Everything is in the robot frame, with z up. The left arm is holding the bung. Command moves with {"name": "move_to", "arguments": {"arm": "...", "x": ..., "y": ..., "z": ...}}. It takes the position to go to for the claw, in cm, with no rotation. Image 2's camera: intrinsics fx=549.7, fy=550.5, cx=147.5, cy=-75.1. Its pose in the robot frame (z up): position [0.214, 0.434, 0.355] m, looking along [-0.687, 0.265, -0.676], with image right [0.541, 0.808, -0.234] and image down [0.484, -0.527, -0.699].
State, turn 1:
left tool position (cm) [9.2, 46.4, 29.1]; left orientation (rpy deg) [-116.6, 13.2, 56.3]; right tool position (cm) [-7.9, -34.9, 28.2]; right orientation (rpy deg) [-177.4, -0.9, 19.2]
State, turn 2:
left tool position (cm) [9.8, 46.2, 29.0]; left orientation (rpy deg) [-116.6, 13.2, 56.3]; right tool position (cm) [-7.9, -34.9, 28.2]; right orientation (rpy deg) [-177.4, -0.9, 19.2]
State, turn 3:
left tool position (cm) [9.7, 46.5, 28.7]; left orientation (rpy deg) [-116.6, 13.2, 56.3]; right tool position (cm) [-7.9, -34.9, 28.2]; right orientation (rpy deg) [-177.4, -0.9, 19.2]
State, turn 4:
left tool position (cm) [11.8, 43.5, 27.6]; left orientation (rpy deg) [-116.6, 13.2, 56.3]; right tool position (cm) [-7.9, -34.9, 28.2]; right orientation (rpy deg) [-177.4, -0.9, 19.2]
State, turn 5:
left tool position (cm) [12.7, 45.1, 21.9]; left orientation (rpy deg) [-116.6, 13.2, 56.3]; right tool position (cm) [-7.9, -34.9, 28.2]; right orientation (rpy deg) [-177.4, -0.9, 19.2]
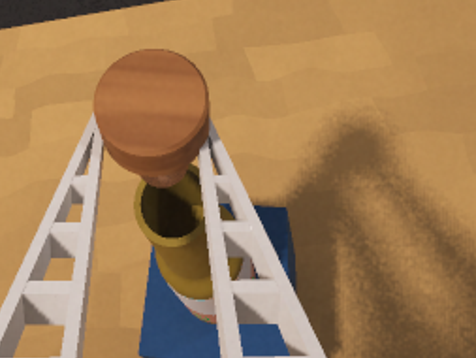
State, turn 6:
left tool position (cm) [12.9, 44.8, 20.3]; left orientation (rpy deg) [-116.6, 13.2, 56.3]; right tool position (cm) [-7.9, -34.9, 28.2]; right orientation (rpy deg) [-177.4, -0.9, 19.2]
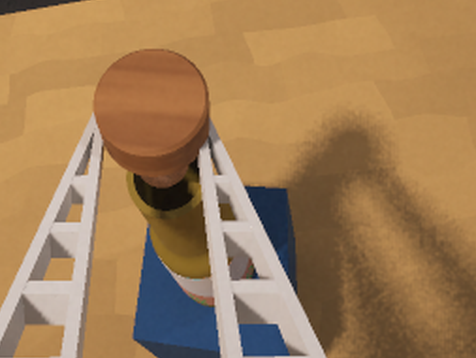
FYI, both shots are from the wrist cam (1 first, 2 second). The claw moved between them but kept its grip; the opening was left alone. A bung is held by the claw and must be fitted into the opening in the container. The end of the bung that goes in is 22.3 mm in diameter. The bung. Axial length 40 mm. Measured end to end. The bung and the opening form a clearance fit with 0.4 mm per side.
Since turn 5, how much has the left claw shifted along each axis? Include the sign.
[0.2, -0.3, -1.6]
